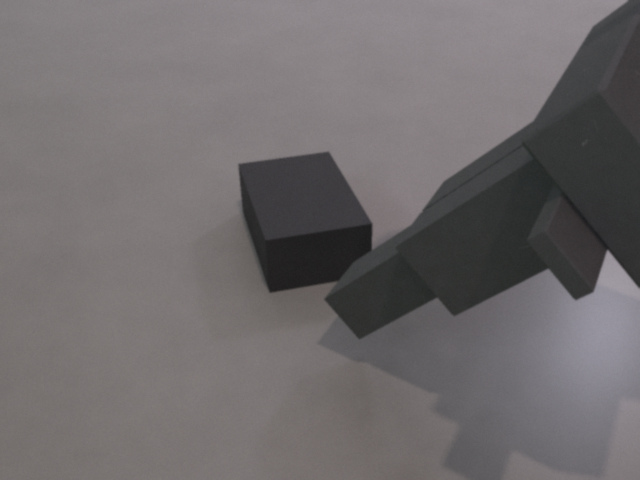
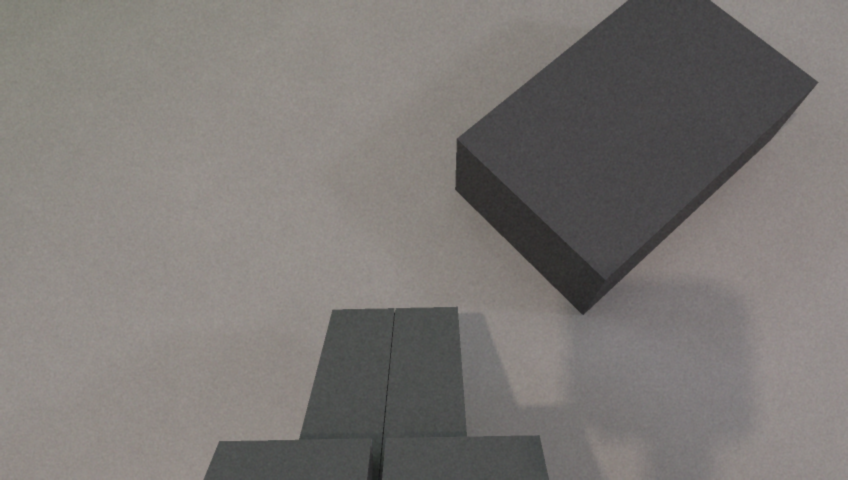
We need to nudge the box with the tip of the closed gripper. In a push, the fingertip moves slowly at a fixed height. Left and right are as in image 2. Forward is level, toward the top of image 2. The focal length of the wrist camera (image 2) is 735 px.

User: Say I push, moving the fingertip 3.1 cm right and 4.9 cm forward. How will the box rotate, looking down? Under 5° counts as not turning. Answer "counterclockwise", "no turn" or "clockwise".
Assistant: clockwise

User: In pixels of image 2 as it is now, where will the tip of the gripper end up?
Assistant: (520, 157)

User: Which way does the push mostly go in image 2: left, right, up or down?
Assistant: up

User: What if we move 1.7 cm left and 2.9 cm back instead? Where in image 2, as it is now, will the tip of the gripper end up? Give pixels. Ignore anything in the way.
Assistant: (317, 479)

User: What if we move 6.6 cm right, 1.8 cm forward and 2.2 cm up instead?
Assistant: (708, 238)

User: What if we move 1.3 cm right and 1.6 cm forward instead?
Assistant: (453, 283)

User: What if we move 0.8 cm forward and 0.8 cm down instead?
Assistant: (399, 325)

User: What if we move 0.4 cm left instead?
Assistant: (378, 348)
